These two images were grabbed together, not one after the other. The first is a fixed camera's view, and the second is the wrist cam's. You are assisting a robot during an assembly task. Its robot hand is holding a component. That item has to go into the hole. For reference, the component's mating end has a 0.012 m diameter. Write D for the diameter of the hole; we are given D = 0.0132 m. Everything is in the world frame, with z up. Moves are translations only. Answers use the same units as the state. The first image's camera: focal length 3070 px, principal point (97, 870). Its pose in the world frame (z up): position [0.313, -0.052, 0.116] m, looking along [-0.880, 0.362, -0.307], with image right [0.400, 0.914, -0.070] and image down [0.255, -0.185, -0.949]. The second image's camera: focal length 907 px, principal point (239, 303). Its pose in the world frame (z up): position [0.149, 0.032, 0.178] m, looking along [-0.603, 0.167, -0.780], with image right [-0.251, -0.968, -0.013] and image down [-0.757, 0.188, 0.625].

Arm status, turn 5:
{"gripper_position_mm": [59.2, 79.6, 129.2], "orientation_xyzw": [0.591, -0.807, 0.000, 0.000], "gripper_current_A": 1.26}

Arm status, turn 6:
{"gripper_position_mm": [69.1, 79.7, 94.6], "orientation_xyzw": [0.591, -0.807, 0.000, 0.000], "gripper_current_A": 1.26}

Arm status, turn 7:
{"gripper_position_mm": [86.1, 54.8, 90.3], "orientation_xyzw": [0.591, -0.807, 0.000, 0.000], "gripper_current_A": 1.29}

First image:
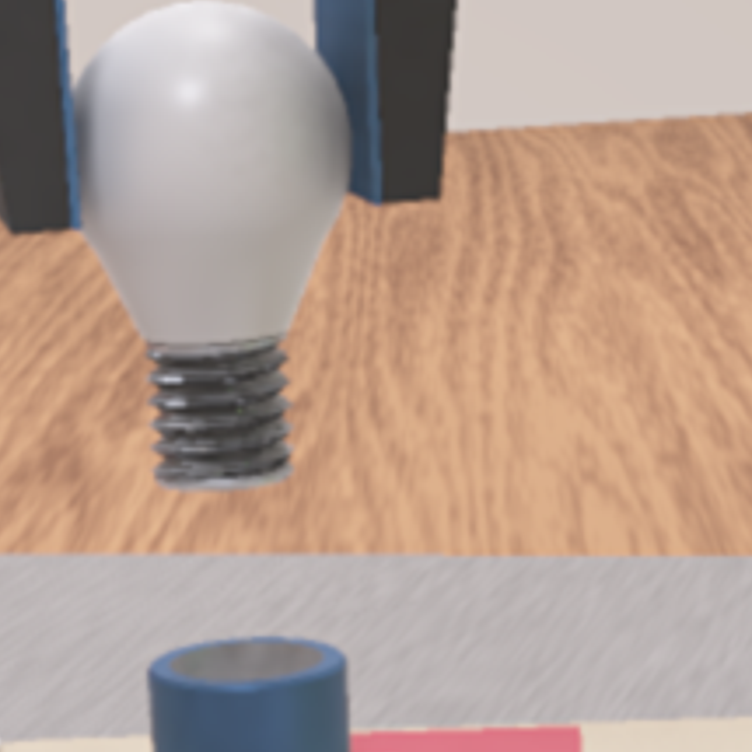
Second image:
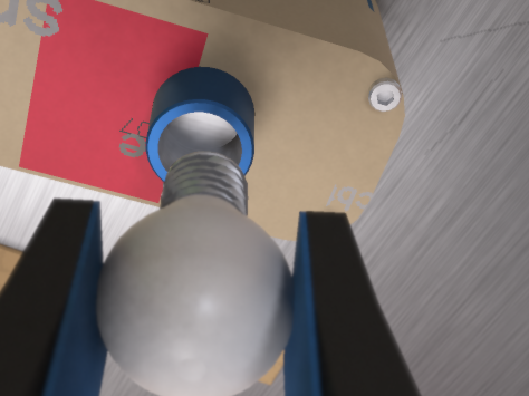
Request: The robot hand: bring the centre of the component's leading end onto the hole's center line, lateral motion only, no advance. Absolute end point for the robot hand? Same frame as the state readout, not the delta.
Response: [83.1, 57.3, 90.3]
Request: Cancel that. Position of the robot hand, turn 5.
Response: [59.2, 79.6, 129.2]
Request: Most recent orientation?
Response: [0.591, -0.807, 0.000, 0.000]
